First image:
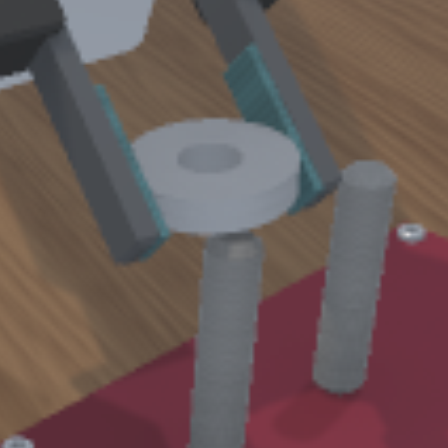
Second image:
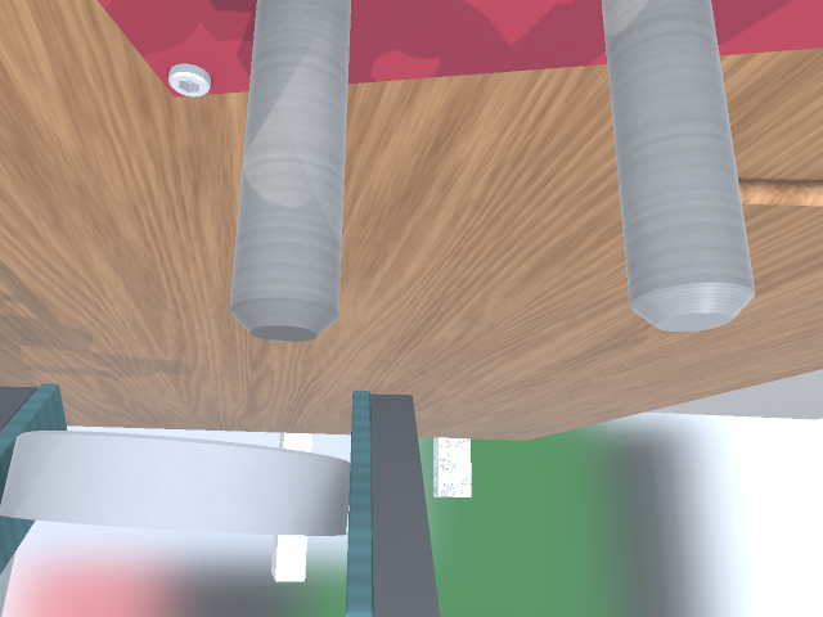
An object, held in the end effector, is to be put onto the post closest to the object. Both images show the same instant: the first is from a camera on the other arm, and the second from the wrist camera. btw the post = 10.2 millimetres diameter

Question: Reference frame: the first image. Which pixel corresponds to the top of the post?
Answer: (235, 234)
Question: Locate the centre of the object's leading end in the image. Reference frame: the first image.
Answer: (209, 191)
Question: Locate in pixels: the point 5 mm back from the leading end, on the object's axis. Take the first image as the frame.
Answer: (209, 164)
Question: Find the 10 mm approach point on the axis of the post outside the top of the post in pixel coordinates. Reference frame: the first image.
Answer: (240, 182)
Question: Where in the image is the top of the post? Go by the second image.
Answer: (283, 334)
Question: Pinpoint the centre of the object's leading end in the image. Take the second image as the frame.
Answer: (195, 451)
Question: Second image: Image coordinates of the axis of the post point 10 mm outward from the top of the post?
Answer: (277, 441)
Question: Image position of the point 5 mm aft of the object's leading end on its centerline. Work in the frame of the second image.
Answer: (186, 508)
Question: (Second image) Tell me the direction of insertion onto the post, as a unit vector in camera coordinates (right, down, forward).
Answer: [0.01, -0.96, 0.29]
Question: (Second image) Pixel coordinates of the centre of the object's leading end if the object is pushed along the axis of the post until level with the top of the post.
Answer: (207, 335)
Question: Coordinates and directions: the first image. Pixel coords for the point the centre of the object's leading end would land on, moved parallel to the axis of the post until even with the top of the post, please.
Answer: (204, 249)
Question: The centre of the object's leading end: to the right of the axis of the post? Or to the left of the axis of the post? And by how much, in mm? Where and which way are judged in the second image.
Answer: 7.0 mm left
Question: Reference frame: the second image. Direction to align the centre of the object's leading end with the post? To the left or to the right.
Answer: Right
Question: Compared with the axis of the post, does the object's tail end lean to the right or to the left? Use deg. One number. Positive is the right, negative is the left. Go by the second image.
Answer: -3.3
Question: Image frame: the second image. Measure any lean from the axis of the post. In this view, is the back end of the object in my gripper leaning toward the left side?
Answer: Yes
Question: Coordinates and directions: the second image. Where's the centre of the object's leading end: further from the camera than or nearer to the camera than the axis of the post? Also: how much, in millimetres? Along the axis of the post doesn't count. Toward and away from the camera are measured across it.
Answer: 2.6 mm further
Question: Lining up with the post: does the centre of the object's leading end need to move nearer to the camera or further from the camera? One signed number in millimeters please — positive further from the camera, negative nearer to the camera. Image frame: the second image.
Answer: -2.6
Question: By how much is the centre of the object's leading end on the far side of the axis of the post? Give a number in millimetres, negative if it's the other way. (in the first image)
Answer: -5.7
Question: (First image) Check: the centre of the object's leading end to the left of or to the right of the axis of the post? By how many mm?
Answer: 4.9 mm left
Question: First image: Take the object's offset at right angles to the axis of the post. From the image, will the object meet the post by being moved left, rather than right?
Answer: No
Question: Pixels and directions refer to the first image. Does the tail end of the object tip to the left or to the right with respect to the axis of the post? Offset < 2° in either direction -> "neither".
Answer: Left
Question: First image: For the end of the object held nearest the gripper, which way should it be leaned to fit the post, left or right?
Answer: right
